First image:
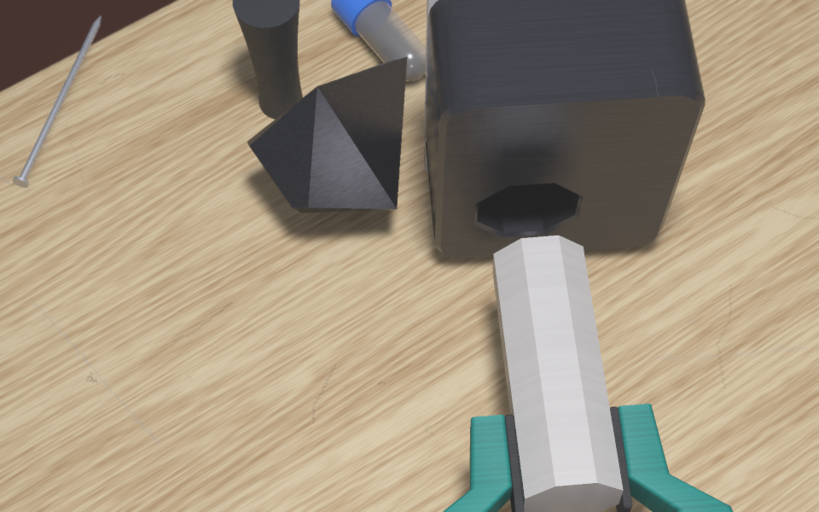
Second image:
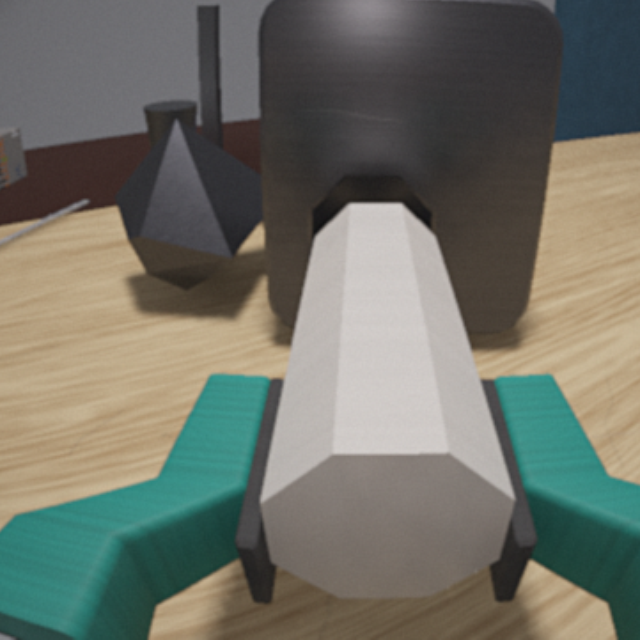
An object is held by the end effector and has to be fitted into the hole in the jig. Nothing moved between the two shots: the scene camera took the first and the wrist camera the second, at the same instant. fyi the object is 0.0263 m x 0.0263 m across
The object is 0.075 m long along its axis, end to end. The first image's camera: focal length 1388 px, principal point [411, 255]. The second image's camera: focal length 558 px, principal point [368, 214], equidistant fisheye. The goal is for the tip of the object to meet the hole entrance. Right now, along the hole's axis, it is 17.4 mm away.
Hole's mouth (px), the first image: [527, 211]
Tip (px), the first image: [537, 259]
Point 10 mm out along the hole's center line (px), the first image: [531, 240]
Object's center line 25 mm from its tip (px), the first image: [548, 334]
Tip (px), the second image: [375, 259]
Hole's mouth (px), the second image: [371, 236]
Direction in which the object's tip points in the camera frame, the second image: [-0.01, -0.33, 0.94]
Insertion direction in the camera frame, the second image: [0.00, -0.37, 0.93]
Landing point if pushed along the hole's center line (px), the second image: [374, 228]
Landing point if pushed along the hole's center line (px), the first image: [530, 207]

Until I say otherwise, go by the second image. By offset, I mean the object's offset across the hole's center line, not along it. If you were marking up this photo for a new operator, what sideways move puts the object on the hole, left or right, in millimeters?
Left, 1 mm

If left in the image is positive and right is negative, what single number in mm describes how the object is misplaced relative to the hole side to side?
-1 mm

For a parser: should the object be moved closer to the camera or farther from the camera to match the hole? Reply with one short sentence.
It should be moved farther from the camera.

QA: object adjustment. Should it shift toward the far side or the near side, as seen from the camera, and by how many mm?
Far side, 2 mm

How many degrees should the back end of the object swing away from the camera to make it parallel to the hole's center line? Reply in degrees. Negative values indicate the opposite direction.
3

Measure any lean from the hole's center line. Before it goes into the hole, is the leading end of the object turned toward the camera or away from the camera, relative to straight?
away

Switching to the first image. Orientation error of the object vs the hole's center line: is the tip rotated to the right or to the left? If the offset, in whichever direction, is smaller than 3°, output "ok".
ok

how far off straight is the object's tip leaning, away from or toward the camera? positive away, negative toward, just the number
+3°
